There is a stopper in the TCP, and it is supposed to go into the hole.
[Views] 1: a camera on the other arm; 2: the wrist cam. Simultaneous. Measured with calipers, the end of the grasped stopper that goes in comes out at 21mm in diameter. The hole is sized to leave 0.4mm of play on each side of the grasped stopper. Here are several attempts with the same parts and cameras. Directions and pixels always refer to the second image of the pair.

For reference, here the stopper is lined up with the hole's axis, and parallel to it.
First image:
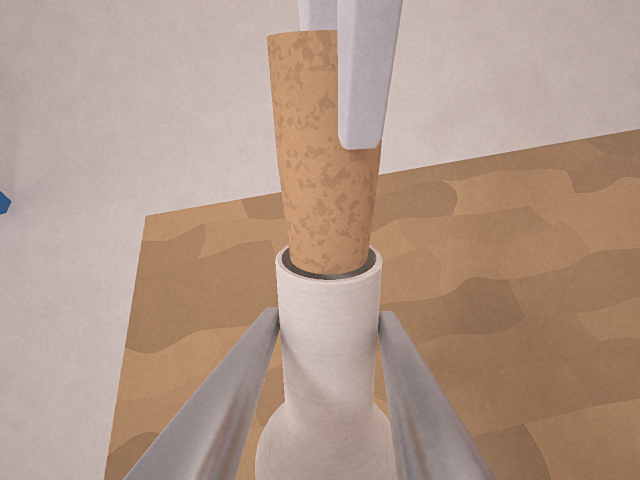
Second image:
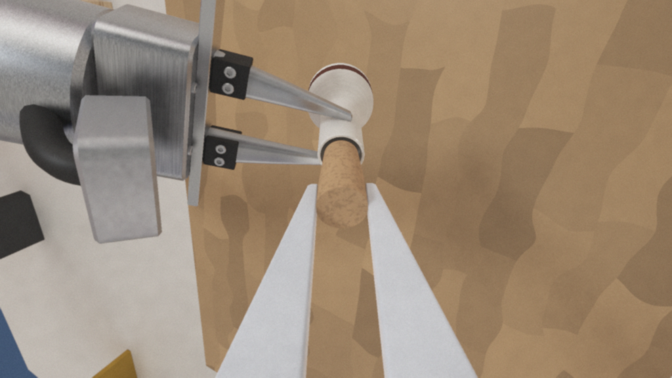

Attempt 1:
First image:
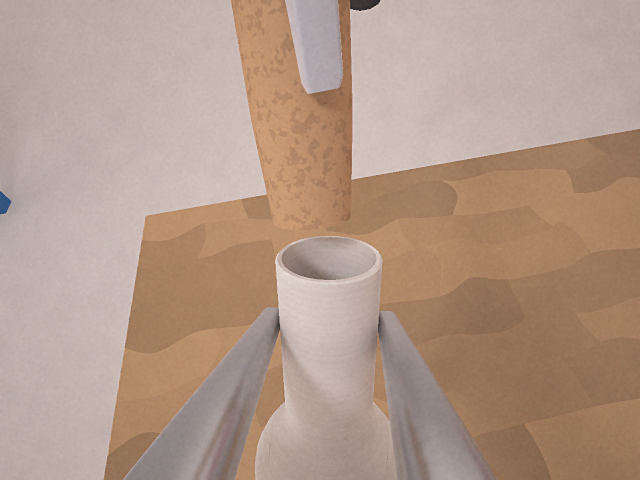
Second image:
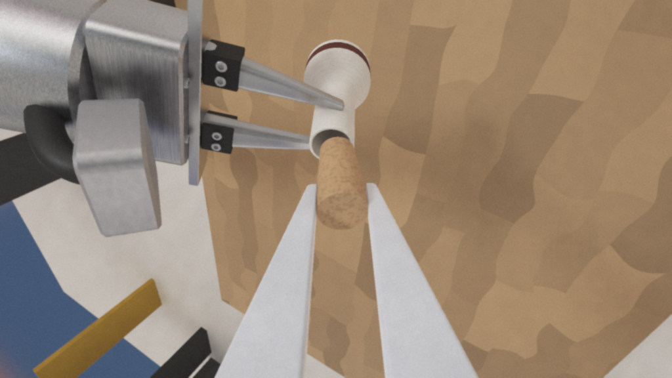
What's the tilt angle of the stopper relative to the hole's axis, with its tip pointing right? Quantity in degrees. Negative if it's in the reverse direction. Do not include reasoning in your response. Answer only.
-5.4
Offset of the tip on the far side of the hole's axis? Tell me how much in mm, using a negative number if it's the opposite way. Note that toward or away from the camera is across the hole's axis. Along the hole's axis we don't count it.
-3.4
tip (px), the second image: [337, 151]
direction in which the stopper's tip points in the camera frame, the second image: [-0.05, -0.66, 0.75]

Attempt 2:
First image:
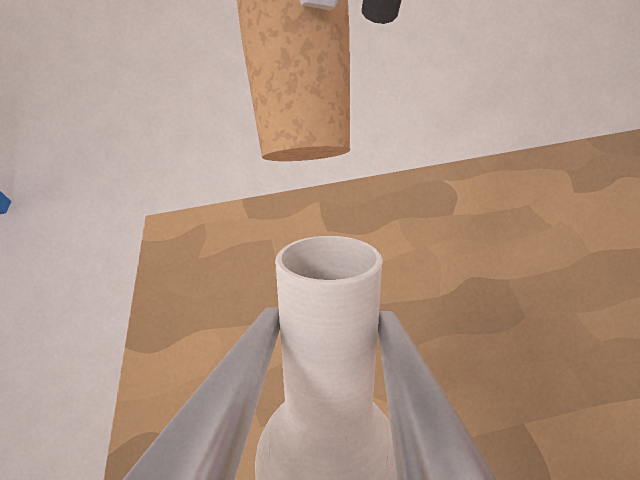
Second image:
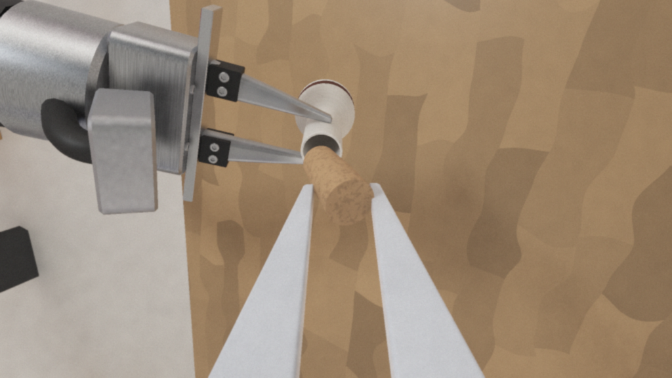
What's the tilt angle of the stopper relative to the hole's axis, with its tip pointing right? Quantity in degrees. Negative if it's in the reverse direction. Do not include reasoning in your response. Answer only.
-19.3
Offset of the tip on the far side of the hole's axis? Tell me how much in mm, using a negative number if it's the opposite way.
-4.6
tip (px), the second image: [319, 161]
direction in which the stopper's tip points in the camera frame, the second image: [-0.33, -0.45, 0.83]

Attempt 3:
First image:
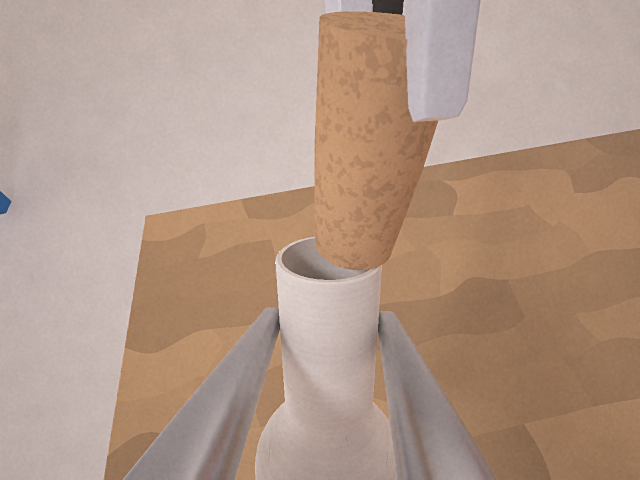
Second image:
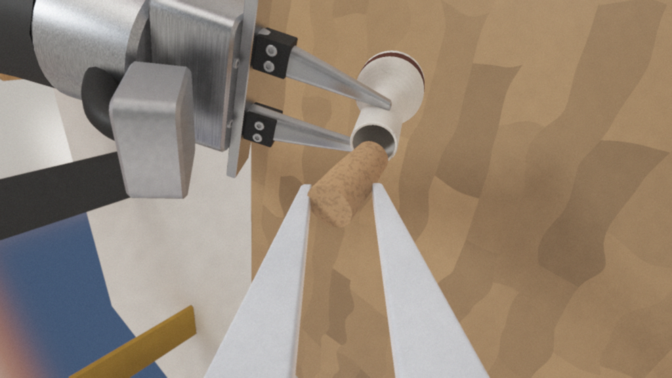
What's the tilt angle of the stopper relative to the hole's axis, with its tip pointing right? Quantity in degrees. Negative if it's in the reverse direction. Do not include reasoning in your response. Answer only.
15.7
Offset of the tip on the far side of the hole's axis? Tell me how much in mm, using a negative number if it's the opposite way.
5.7
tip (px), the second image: [372, 156]
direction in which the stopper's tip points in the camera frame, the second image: [0.49, -0.54, 0.68]
